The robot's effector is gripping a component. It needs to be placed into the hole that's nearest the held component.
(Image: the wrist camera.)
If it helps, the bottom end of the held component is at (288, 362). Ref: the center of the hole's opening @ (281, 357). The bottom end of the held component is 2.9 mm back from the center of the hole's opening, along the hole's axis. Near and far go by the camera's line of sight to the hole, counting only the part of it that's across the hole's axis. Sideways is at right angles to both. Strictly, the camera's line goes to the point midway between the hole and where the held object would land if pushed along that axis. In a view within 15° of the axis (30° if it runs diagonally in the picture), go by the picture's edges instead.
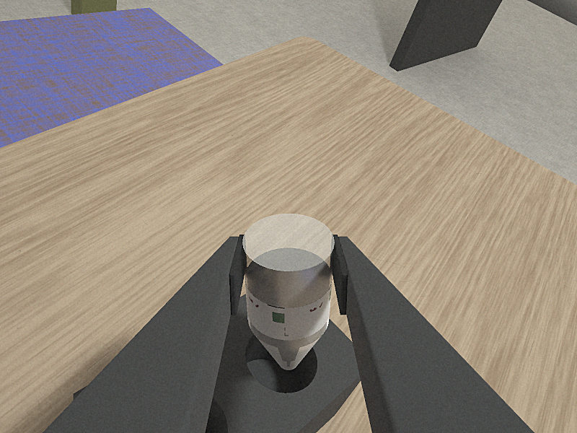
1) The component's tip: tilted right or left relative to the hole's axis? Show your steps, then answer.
Tip at (288, 362)
50 mm back along its center line: (288, 247)
If it were straight, that would be at (338, 267)
The difference has a component of 54.2 px left
At about 3.69 px/mm, that's 54.2 / 3.69 = 14.7 mm
Its tail end leans asin(14.7 / 50) = 17° that way, so its tip points right
Answer: Right

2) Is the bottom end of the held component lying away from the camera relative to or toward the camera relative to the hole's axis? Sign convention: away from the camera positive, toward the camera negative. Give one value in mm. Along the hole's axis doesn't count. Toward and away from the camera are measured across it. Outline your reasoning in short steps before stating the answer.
Tip at (288, 362), hole at (281, 357)
Gap along the axis ≈ 2.9 mm
Pushed straight in, it lands at (286, 366)
Its miss has a component of 5.9 px toward the camera
Scale that way ≈ 2.52 px/mm
Offset = 5.9 / 2.52 = 2.3 mm
Answer: -2.3

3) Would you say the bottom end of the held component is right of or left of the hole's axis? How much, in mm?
2.7 mm right

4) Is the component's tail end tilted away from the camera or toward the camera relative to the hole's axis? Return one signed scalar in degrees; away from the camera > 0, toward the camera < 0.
0
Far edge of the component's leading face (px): (292, 355)
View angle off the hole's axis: 34°
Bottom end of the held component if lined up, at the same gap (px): (284, 353)
